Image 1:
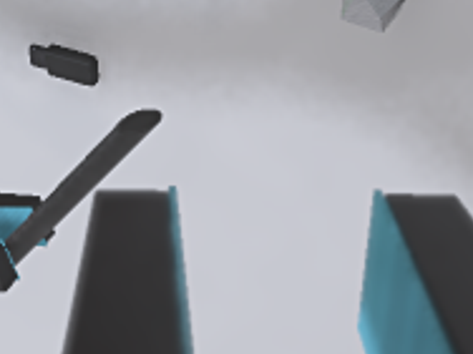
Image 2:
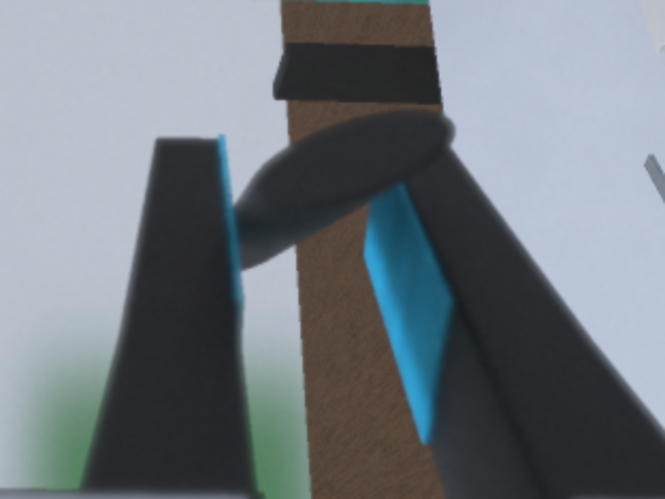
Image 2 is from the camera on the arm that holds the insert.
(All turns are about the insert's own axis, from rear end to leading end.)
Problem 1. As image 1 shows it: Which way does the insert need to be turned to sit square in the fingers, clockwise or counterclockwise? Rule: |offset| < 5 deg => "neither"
Counterclockwise
